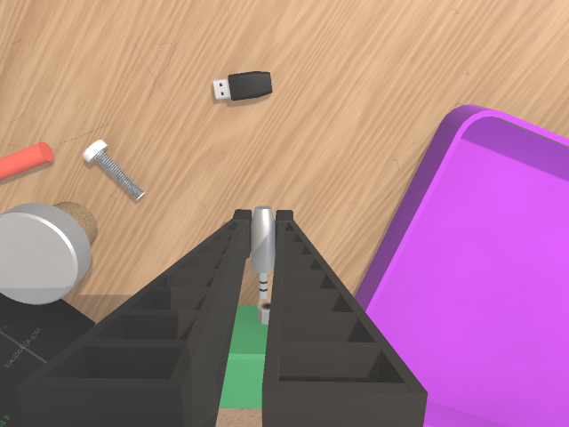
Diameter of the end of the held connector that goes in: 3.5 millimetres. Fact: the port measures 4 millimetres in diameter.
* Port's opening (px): (267,306)
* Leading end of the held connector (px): (263,298)
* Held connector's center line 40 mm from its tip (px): (263,209)
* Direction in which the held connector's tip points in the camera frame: [-0.01, 0.97, 0.24]
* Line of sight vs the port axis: 59.1 degrees
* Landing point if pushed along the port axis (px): (263,315)
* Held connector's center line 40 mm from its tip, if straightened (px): (262,212)

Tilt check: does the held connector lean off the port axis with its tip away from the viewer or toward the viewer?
Toward

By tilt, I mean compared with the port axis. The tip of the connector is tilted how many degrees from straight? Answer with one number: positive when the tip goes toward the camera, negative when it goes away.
+5.7°

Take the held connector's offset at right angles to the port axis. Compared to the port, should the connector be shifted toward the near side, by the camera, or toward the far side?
Toward the far side, 8 mm.

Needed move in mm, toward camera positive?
-8 mm

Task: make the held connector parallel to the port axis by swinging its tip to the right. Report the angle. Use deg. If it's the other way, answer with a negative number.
+0.2
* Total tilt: 5.7 degrees
